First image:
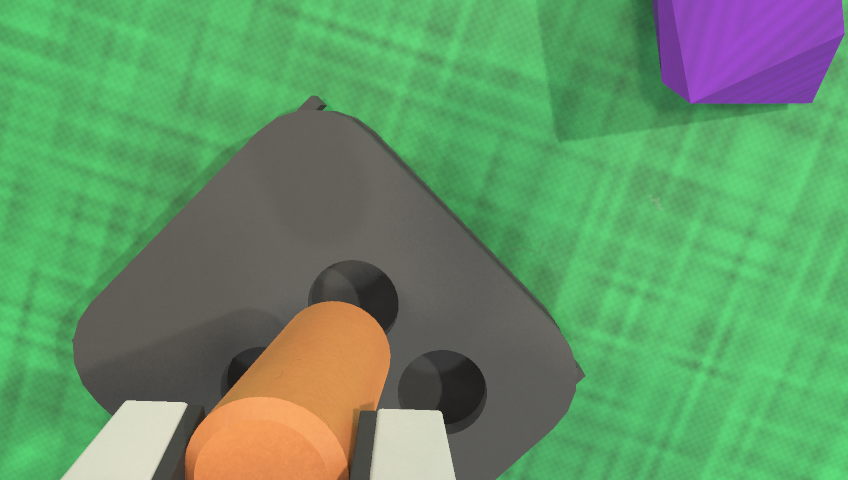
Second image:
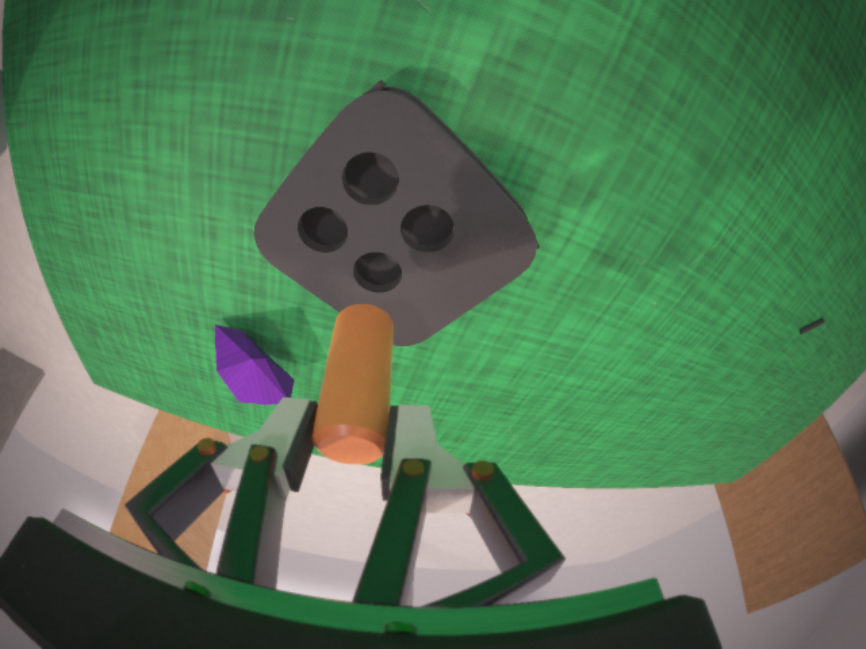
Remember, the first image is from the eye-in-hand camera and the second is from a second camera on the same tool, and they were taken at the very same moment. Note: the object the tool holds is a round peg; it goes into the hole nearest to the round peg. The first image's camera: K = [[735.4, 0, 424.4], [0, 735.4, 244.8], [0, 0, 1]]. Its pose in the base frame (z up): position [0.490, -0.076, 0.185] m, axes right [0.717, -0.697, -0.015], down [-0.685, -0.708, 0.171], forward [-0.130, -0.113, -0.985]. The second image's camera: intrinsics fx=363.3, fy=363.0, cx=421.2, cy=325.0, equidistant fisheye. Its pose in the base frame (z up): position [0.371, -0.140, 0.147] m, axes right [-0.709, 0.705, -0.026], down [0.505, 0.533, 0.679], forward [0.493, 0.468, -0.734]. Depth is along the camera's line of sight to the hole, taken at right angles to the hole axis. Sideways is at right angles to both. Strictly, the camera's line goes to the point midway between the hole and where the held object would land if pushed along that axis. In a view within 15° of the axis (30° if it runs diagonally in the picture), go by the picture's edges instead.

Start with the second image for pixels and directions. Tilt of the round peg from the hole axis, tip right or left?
Left
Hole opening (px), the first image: [353, 304]
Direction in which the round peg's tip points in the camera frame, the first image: [0.06, -0.17, 0.98]
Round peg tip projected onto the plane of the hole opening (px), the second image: [376, 271]
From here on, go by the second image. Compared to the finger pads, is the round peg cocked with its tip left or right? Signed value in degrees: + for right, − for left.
-3
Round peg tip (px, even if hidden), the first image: [336, 351]
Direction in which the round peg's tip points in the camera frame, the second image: [-0.02, -0.68, 0.74]
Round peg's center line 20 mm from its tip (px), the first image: [314, 391]
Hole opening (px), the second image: [377, 273]
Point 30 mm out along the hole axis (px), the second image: [367, 320]
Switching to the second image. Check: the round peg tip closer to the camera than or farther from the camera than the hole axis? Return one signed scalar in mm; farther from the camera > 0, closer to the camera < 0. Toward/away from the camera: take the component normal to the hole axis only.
-1
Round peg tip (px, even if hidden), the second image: [364, 322]
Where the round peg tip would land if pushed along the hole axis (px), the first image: [355, 308]
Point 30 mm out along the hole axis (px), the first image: [335, 344]
